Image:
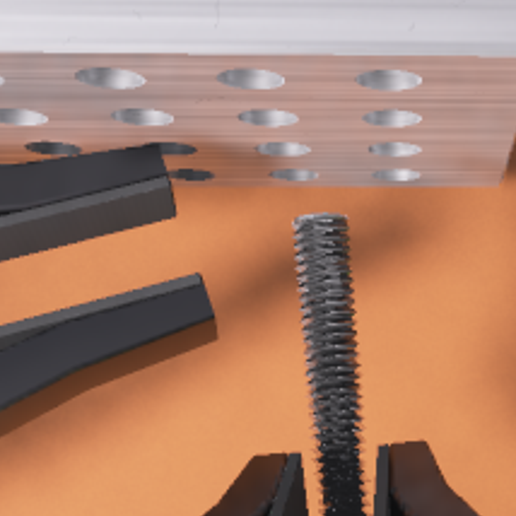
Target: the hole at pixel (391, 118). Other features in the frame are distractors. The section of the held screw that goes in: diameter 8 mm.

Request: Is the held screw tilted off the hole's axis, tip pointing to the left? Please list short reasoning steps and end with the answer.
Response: Tip at (320, 219)
30 mm back along its center line: (338, 435)
If it were straight, that would be at (323, 436)
The difference has a component of 15.2 px to the right
At about 7.36 px/mm, that's 15.2 / 7.36 = 2.1 mm
Its back end leans asin(2.1 / 30) = 4° that way, so its tip points to the left
Final answer: yes
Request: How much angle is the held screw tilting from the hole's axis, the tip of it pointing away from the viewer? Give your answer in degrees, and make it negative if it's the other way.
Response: +2
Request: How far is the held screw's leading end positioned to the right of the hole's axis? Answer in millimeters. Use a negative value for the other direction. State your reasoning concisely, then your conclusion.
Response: Tip at (320, 219), hole at (391, 118)
Gap along the axis ≈ 15.4 mm
Pushed straight in, it lands at (318, 108)
Its miss has a component of 72.9 px to the left
Scale that way ≈ 7.16 px/mm
Offset = 72.9 / 7.16 = 10.2 mm
Final answer: -10.2
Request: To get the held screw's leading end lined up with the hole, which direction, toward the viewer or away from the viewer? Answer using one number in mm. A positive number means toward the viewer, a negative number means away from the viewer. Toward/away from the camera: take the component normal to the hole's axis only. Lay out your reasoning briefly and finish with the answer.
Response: Tip at (320, 219), hole at (391, 118)
Gap along the axis ≈ 15.4 mm
Pushed straight in, it lands at (318, 108)
Its miss has a component of 8.7 px toward the viewer
Scale that way ≈ 2.02 px/mm
Offset = 8.7 / 2.02 = 4.3 mm
Final answer: -4.3
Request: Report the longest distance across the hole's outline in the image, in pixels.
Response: 59
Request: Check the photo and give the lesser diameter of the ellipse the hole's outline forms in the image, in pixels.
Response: 17
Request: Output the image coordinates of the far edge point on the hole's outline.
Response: (391, 126)
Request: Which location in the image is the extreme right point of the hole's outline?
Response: (421, 119)
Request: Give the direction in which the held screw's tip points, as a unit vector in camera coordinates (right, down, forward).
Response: [-0.09, -0.99, 0.05]
